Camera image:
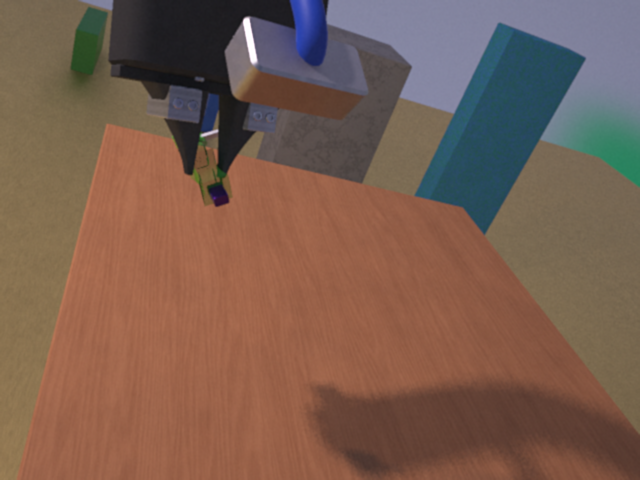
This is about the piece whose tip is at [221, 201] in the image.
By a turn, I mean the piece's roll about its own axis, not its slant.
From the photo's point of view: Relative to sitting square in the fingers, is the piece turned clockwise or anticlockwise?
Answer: anticlockwise
